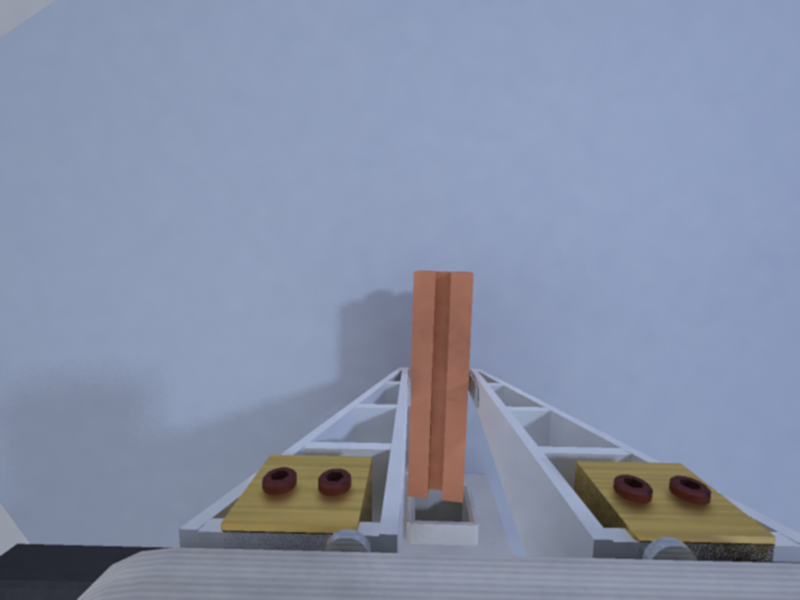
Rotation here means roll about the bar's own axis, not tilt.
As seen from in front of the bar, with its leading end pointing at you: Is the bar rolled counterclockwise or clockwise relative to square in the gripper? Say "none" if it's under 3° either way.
counterclockwise

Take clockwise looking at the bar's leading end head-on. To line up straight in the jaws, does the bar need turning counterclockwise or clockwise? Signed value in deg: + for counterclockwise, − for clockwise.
-7

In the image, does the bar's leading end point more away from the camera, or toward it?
away
